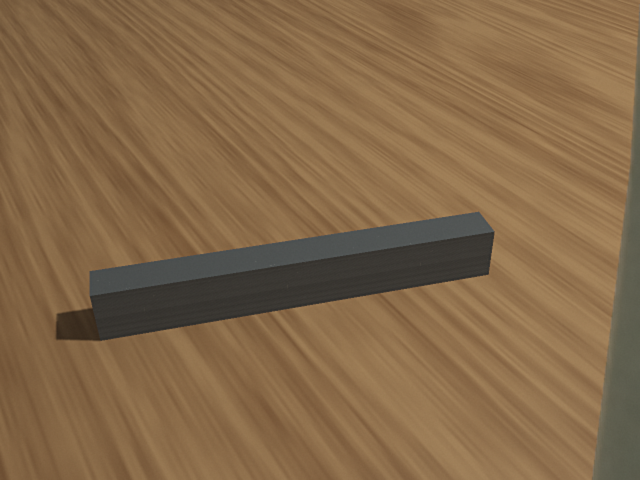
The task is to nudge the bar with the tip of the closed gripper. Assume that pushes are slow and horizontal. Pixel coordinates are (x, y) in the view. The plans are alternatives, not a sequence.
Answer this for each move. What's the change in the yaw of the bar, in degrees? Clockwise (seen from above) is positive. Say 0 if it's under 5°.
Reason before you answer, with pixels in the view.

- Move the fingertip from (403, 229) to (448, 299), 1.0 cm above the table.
Center of mass: (299, 273)
Looking along the push, its line passes 7.6 cm left of the center of mass.
Pushing on the left turns it clockwise.
Answer: 25

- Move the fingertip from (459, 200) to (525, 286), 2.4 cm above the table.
Center of mass: (299, 273)
Looking along the push, its line passes 11.4 cm left of the center of mass.
Pushing on the left turns it clockwise.
Answer: 25

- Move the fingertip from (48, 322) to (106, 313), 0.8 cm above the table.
Center of mass: (299, 273)
The line of the push goes through the center of mass.
That leaves almost no lever to turn it.
Answer: 0
